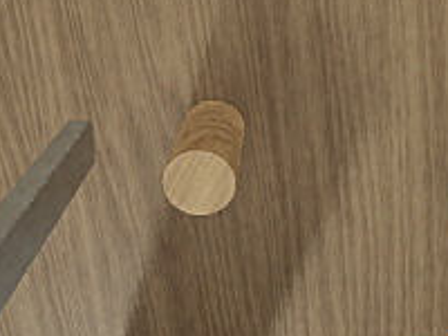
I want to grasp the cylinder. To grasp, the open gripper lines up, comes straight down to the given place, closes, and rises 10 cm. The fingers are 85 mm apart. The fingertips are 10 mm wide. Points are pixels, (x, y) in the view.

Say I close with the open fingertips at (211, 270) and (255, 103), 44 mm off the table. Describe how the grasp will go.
It slips out as the fingers close.
